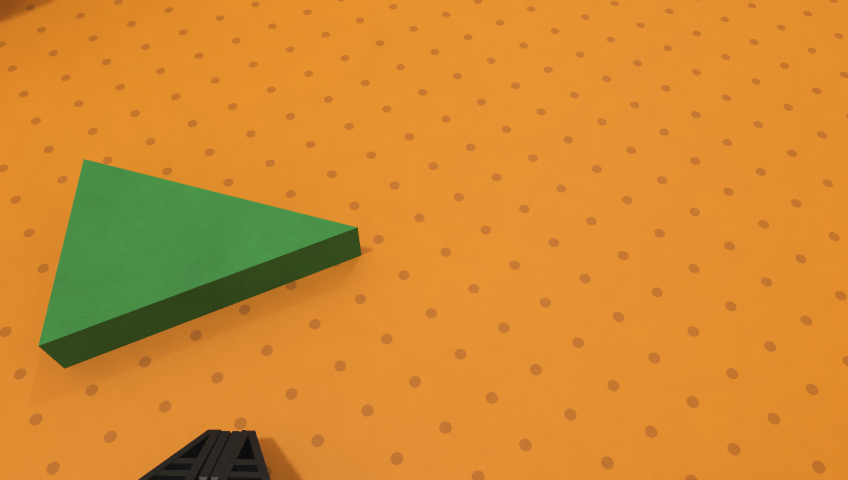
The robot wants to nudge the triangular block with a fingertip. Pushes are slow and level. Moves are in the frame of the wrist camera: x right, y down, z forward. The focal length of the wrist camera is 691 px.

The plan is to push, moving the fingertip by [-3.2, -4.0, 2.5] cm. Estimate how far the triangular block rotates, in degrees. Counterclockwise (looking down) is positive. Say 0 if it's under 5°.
-30
